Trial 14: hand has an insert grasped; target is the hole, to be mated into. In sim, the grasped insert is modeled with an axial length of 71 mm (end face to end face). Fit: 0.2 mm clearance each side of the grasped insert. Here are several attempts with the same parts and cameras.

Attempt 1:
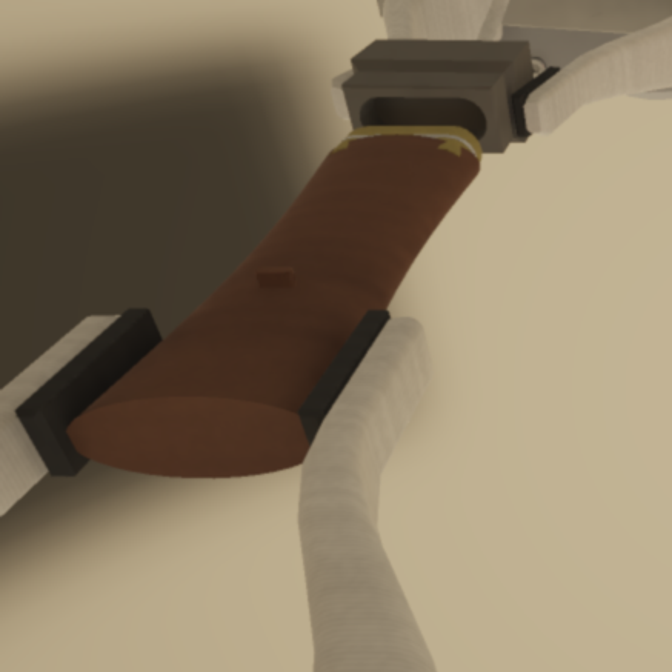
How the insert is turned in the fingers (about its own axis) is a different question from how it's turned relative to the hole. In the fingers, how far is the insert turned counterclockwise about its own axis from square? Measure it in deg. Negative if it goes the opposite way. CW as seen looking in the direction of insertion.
0
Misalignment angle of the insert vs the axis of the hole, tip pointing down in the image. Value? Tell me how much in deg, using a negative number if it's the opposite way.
0
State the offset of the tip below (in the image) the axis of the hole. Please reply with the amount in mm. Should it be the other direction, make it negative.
0
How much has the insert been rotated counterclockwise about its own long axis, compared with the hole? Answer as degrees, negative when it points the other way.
0
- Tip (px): (415, 148)
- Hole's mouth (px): (423, 120)
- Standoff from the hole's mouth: 13 mm

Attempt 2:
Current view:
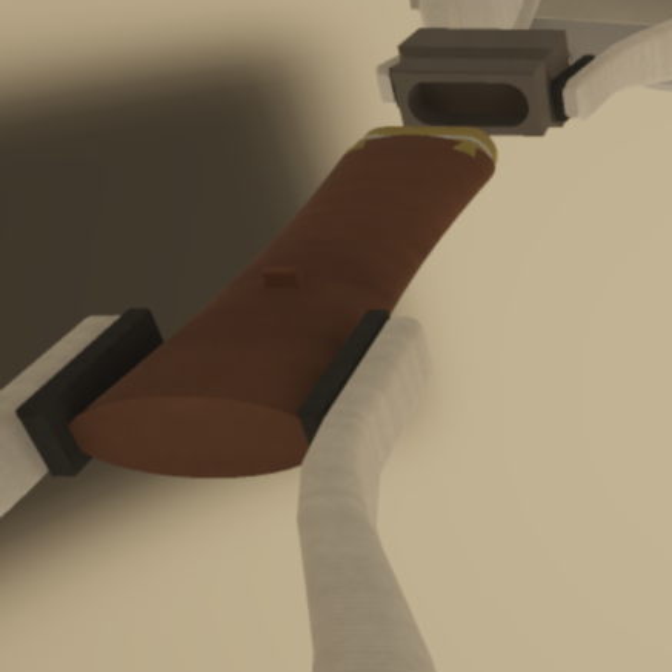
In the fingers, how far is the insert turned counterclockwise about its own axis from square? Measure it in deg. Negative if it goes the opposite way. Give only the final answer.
0
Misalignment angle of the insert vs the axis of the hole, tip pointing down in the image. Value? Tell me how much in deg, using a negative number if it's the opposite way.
0
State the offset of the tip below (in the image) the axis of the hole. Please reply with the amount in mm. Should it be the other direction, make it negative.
0
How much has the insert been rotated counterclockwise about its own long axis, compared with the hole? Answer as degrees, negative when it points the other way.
0
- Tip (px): (432, 149)
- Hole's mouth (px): (468, 104)
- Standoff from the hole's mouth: 21 mm

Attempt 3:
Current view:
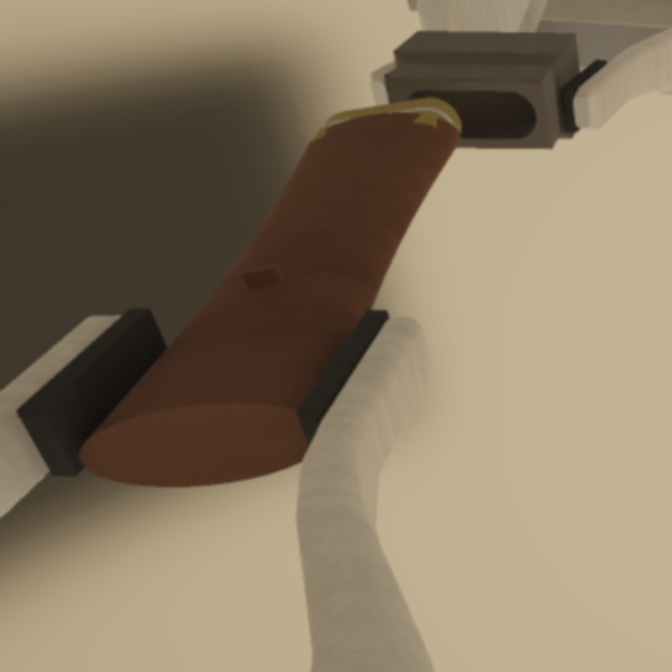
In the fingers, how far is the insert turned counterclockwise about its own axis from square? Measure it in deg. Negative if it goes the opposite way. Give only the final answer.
8
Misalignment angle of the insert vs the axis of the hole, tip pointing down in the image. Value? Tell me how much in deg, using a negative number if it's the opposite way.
-4
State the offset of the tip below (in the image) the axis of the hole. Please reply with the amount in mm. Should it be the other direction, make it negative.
-1
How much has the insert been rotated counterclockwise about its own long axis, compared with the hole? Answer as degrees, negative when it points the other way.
8
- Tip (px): (394, 126)
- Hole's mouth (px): (470, 115)
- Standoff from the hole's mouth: 7 mm
